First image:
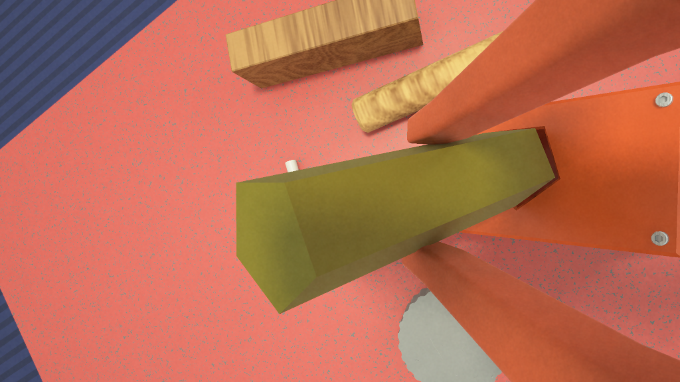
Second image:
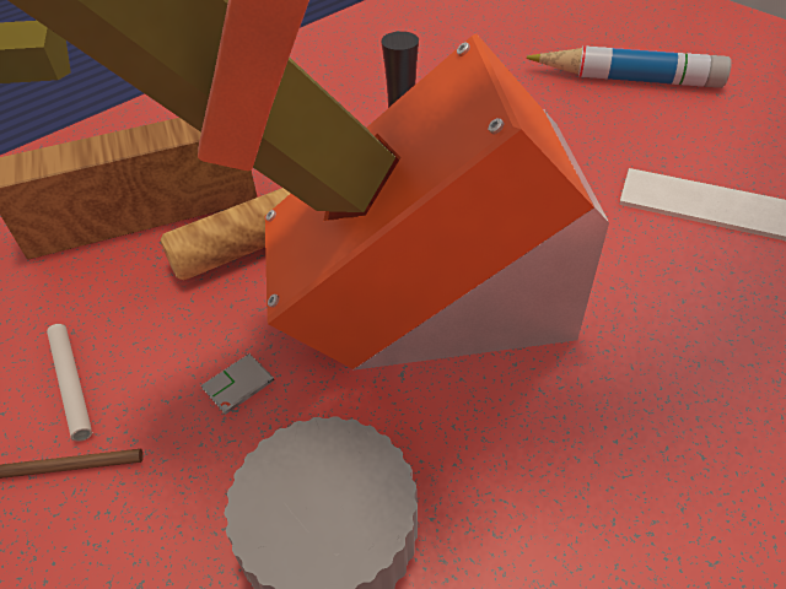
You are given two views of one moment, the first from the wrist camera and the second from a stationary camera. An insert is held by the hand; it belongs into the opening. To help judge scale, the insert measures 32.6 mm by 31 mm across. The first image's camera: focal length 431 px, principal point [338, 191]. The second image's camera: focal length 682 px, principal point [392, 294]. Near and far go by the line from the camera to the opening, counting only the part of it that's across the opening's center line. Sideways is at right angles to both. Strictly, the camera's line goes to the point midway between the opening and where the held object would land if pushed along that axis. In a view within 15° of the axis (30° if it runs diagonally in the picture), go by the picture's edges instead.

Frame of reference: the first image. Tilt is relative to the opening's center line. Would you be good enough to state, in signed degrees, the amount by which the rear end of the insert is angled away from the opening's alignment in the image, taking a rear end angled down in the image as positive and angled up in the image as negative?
+11°

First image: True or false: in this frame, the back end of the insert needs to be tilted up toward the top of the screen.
True

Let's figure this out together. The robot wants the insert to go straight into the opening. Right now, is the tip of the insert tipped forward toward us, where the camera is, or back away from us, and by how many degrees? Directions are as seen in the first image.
Back away from us, 8 degrees.

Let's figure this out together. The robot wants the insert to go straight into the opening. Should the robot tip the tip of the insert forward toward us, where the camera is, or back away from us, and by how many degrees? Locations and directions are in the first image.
Forward toward us, 8 degrees.
